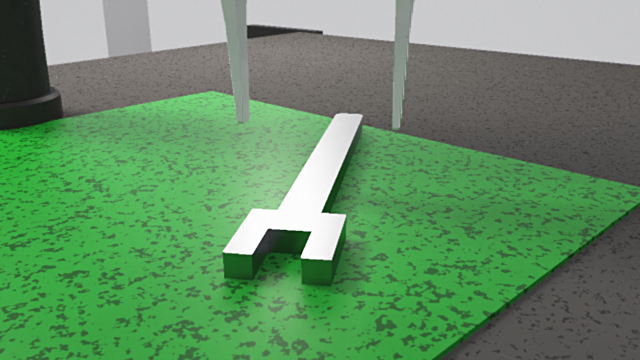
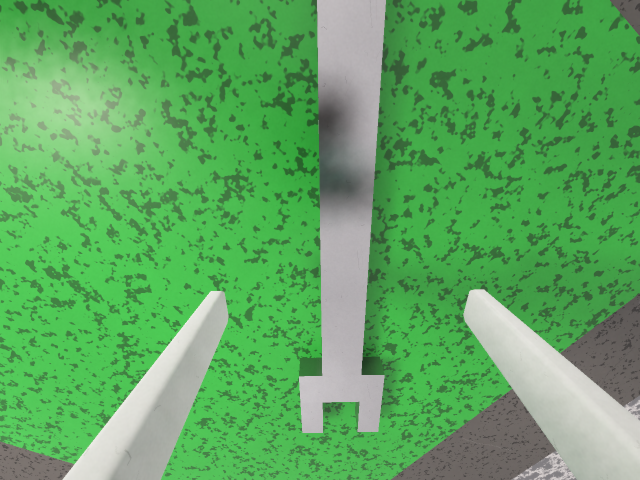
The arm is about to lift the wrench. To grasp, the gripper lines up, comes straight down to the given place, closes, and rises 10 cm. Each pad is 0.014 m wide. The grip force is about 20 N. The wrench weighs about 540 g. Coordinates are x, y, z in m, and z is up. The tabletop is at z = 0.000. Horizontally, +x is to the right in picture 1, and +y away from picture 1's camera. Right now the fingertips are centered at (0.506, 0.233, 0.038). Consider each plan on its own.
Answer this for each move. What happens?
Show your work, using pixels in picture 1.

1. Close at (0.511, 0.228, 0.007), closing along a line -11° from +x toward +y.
Open fingertips: (256, 176) and (400, 184)
Their height above the table: 0.007 m
Way in: clear.
The fingers overlap it by 0.005 m from their tips.
Width at the pads: 0.020 m
Once gripped, the pads press on it head-on.
Weight: about 540 g
Center of mass: (321, 179), 0.003 m horizontally from the middle of where it's gripped
The pads can hold that.
Answer: It's held firmly, and lifts cleanly.

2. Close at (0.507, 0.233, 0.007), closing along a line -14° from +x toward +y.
Open fingertips: (252, 172) and (391, 183)
Their height above the table: 0.007 m
Way in: clear.
The fingers overlap it by 0.005 m from their tips.
Width at the pads: 0.020 m
Once gripped, the pads press on it about 5° from head-on.
Weight: about 540 g
Center of mass: (321, 179), 0.001 m horizontally from the middle of where it's gripped
The pads can hold that.
Answer: It's held firmly, and lifts cleanly.

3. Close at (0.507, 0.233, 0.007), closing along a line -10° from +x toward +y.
Open fingertips: (251, 173) and (393, 181)
Their height above the table: 0.007 m
Way in: clear.
The fingers overlap it by 0.005 m from their tips.
Width at the pads: 0.020 m
Once gripped, the pads press on it head-on.
Weight: about 540 g
Center of mass: (321, 179), 0.000 m horizontally from the middle of where it's gripped
The pads can hold that.
Answer: It's held firmly, and lifts cleanly.

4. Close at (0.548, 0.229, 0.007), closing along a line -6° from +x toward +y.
Open fingertips: (321, 177) and (468, 181)
Their height above the table: 0.007 m
Way in: a finger hits the wrench at (322, 166).
Answer: A finger hits the wrench on the way in.

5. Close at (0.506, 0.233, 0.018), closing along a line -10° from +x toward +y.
Open fingertips: (248, 155) and (391, 162)
Their height above the table: 0.018 m
Way in: clear.
Between the pads: nothing. They close 0.006 m short of it.
Answer: The fingers miss it, and close on air.

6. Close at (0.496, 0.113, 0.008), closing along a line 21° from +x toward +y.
Open fingertips: (187, 296) and (386, 259)
Their height above the table: 0.008 m
Way in: clear.
The fingers overlap it by 0.004 m from their tips.
They only catch its edge, so the first finger pushes it aside.
Answer: A finger catches its edge, and pushes it aside.

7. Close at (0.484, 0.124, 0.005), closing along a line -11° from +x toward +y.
Open fingertips: (171, 262) and (365, 279)
Their height above the table: 0.005 m
Way in: clear.
The fingers overlap it by 0.007 m from their tips.
Width at the pads: 0.044 m
Once gripped, the pads press on it head-on.
Weight: about 540 g
Center of mass: (321, 179), 0.109 m horizontally from the middle of where it's gripped
That's more twist than the pads can resist.
Answer: It swings in the fingers, since they grip too far from its center of mass.

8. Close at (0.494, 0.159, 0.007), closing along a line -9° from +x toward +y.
Open fingertips: (208, 226) and (382, 237)
Their height above the table: 0.007 m
Way in: clear.
The fingers overlap it by 0.006 m from their tips.
Width at the pads: 0.044 m
Once gripped, the pads press on it head-on.
Weight: about 540 g
Center of mass: (321, 179), 0.074 m horizontally from the middle of where it's gripped
That's more twist than the pads can resist.
Answer: It swings in the fingers, since they grip too far from its center of mass.
